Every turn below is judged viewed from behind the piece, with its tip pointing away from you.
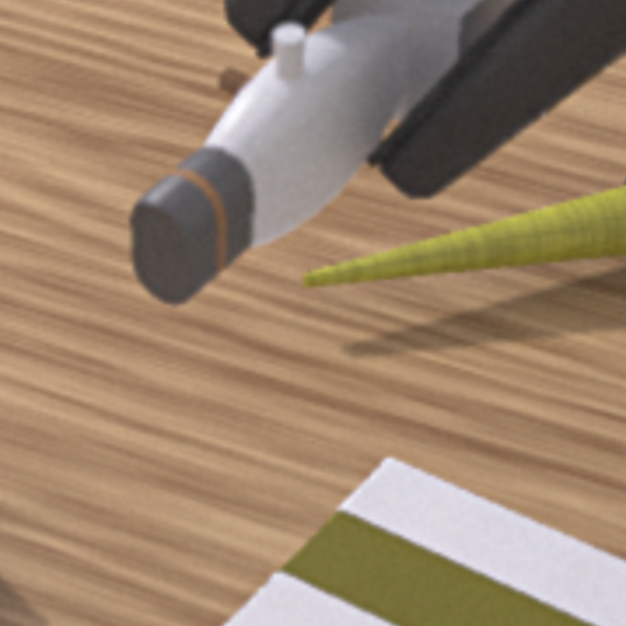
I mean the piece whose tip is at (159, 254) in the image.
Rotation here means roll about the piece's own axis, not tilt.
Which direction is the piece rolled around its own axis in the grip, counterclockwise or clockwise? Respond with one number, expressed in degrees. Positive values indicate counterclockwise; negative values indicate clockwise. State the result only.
-28
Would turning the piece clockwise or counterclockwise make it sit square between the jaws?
counterclockwise
